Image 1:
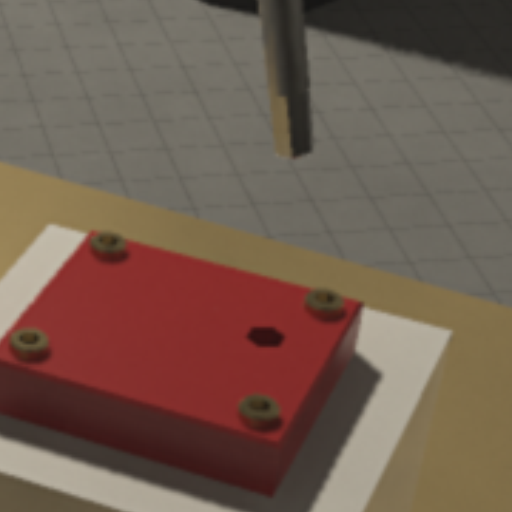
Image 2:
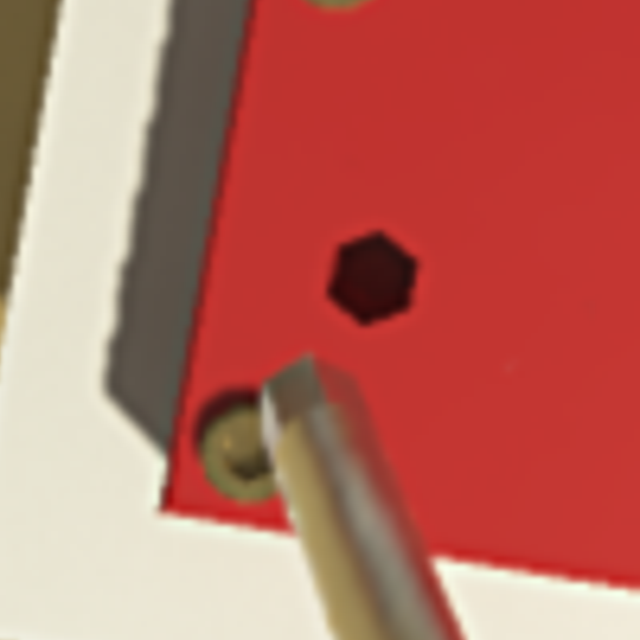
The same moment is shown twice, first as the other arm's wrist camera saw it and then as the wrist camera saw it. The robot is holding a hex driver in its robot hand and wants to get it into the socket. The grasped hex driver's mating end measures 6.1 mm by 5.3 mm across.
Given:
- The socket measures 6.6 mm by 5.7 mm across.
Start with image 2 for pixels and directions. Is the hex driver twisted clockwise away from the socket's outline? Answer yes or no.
No
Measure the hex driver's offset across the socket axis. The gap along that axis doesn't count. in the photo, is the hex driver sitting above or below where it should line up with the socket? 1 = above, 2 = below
1
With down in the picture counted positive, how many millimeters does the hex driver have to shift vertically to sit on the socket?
0.8 mm
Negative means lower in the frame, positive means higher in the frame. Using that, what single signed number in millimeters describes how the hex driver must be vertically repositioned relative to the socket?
-0.8 mm
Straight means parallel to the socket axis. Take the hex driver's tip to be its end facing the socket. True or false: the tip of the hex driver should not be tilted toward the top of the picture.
True
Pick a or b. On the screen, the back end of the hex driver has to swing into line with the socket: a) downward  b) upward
b
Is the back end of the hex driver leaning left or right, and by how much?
Right, 13°
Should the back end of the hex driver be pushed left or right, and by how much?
Left, 13°
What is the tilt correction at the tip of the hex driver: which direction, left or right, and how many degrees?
Right, 13°
